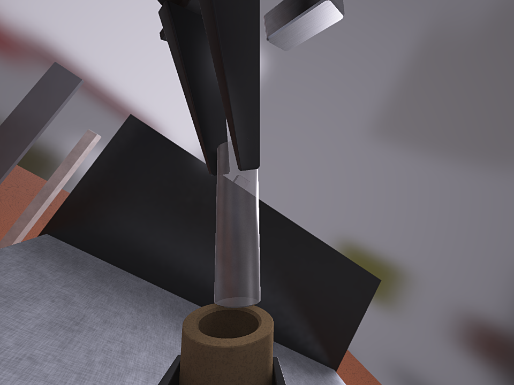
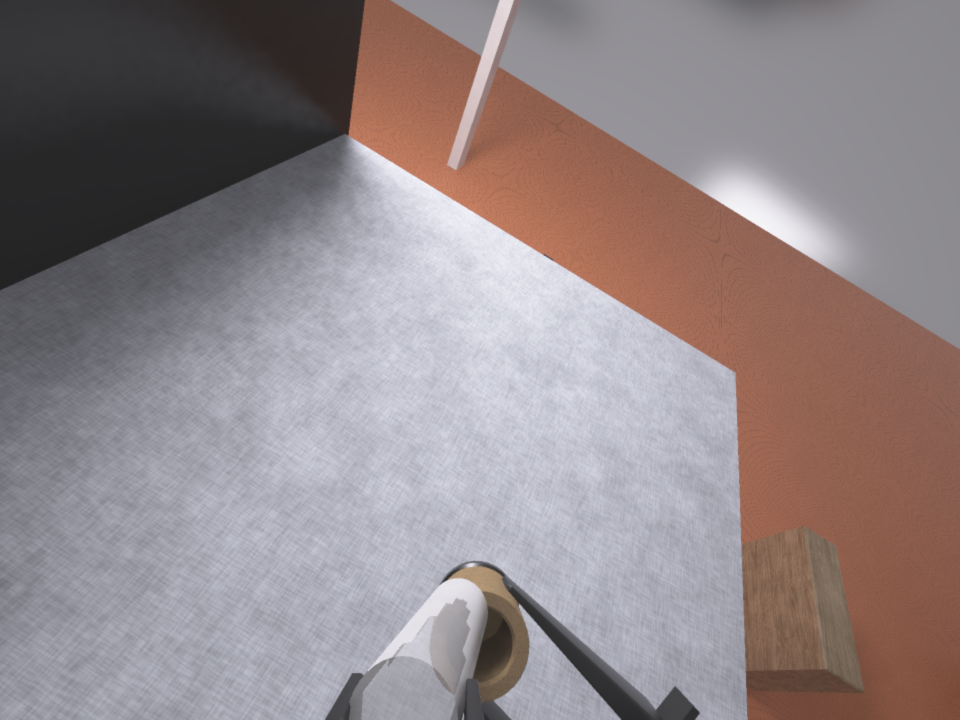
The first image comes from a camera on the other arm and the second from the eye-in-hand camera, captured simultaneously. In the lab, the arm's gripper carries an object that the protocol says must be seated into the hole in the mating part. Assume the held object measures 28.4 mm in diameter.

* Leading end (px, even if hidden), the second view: [458, 610]
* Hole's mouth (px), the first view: [229, 319]
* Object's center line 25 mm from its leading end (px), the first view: [237, 259]
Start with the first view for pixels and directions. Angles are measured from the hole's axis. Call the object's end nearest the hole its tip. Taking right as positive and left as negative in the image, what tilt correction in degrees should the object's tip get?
-2°
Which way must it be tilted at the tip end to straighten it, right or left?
left
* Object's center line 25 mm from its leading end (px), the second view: [449, 627]
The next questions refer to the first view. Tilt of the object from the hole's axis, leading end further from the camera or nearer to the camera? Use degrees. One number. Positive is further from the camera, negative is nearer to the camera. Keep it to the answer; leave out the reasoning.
-8
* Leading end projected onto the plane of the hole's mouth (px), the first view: [237, 305]
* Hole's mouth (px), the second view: [479, 645]
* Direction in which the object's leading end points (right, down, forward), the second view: [0.09, 0.29, 0.95]
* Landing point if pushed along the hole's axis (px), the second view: [458, 609]
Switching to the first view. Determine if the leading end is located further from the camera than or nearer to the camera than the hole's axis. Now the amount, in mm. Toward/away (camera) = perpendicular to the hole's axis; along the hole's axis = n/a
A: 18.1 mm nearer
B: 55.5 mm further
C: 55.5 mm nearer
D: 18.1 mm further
D
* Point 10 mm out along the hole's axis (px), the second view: [480, 655]
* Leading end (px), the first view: [237, 302]
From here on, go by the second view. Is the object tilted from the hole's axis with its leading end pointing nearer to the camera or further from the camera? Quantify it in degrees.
5° further
